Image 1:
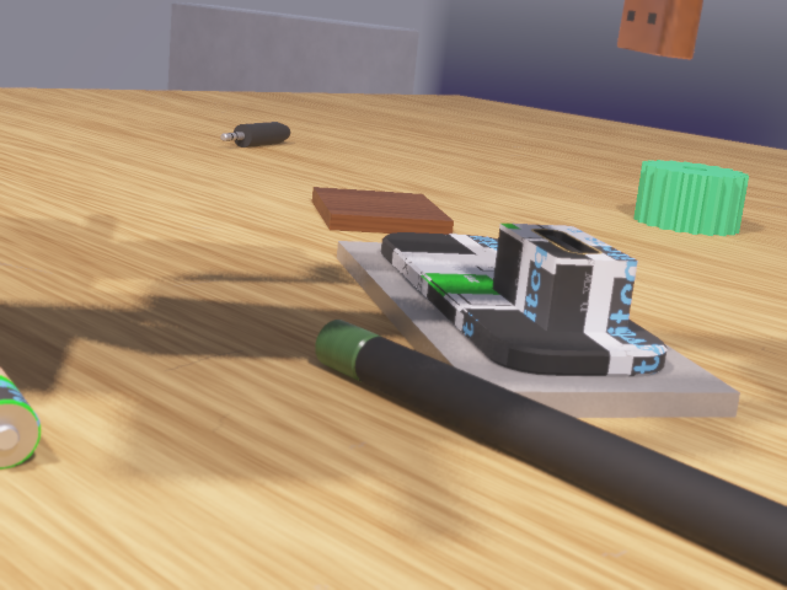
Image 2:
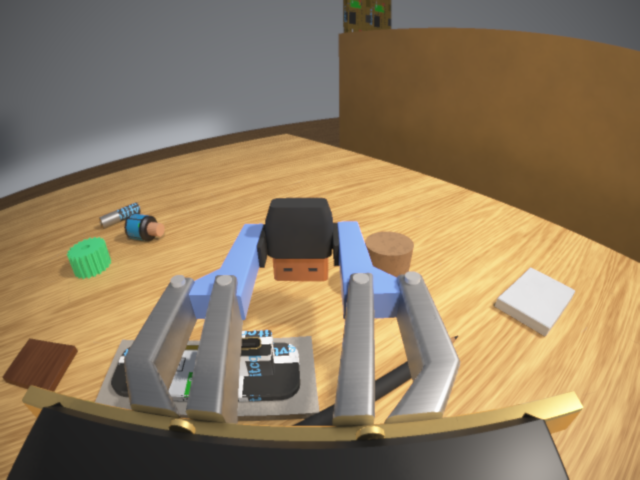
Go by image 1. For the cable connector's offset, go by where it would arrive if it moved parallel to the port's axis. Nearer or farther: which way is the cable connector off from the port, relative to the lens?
Nearer

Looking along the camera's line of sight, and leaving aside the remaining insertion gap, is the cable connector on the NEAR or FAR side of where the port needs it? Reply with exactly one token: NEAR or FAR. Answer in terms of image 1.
NEAR

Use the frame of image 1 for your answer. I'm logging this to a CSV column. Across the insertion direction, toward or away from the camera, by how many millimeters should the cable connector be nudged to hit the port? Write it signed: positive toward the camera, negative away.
-32

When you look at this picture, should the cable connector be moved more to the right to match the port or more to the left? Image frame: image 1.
left
